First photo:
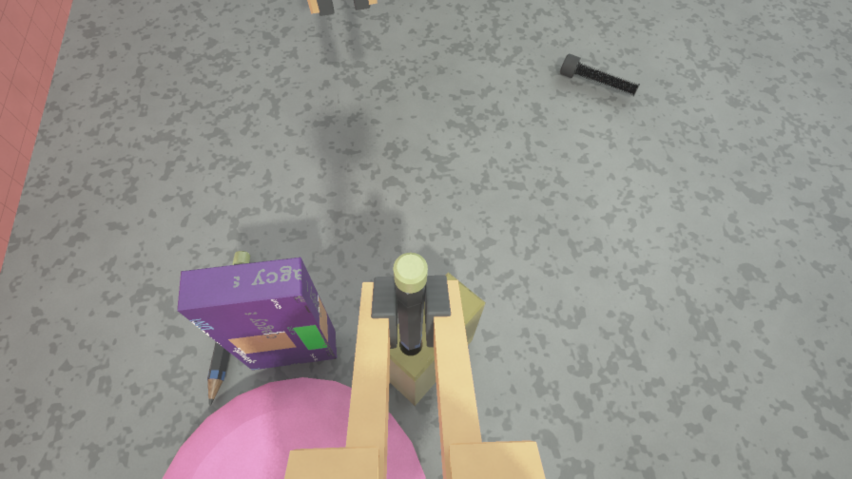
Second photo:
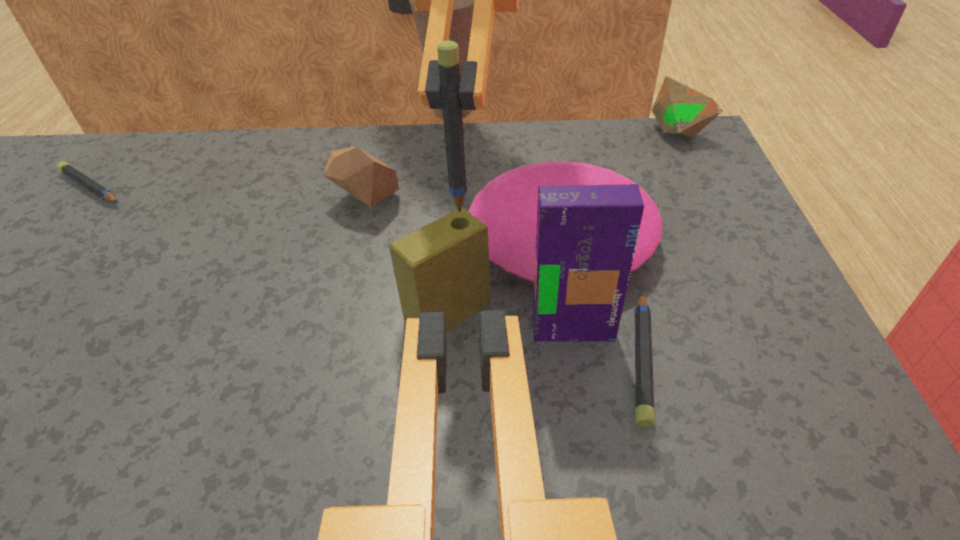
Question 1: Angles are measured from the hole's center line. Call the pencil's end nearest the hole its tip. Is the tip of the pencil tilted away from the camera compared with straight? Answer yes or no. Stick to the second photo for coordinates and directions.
no
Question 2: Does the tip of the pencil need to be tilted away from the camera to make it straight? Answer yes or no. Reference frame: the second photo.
yes
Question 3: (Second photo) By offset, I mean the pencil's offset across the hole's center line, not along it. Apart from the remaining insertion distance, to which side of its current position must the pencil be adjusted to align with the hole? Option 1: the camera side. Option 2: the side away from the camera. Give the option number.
1
